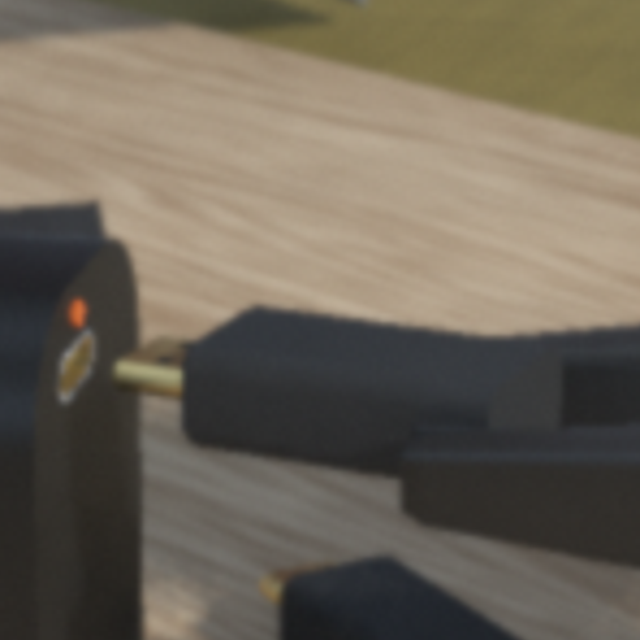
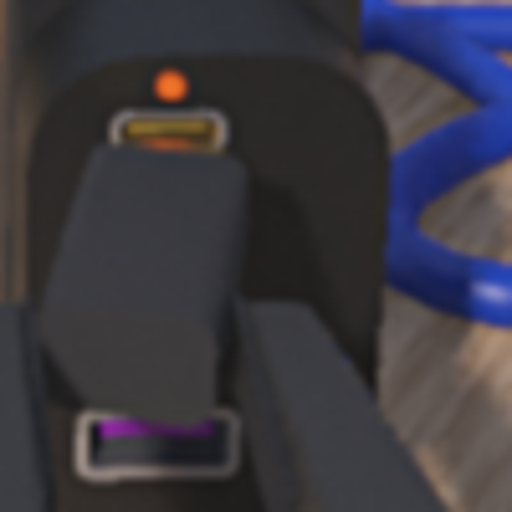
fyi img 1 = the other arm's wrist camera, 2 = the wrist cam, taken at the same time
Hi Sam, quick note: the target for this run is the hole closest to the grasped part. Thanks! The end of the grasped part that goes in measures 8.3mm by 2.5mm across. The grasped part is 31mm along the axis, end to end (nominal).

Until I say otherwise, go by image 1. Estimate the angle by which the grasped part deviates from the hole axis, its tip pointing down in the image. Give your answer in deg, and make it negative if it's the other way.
-5

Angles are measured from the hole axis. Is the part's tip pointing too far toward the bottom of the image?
No

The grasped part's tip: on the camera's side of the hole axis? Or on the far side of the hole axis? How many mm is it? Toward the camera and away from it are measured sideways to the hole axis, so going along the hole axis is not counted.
camera's side, 0.1 mm

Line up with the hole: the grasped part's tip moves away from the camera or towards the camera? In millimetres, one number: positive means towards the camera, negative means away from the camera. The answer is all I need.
-0.1

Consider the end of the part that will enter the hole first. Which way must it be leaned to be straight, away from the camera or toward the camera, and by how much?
Toward the camera, 14°

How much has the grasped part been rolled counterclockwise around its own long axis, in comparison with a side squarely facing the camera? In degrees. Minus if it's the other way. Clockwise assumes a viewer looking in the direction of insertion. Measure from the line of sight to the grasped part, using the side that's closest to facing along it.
+22
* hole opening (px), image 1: (75, 366)
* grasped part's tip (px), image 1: (138, 362)
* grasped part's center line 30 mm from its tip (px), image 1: (507, 417)
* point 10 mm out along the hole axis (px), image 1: (203, 373)
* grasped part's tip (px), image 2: (178, 153)
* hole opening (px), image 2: (169, 132)
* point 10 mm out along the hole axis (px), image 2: (187, 191)
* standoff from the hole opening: 4.9 mm
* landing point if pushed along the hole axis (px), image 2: (170, 125)
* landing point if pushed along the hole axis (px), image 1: (76, 358)

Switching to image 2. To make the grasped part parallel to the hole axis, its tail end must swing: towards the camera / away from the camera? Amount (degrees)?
away, 5 degrees

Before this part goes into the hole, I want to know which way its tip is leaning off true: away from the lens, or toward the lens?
Away from the lens
